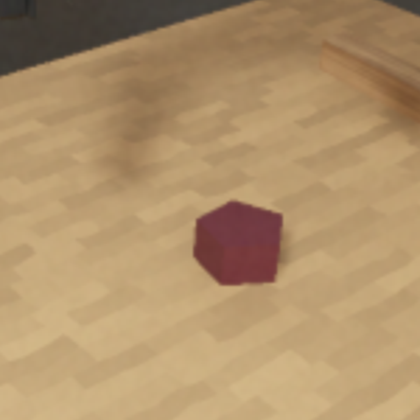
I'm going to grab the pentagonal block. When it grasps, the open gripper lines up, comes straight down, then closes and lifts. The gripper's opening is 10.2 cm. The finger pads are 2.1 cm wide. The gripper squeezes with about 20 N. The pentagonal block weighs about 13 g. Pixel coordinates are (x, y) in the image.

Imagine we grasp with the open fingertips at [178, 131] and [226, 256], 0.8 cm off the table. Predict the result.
A finger hits the pentagonal block on the way in.
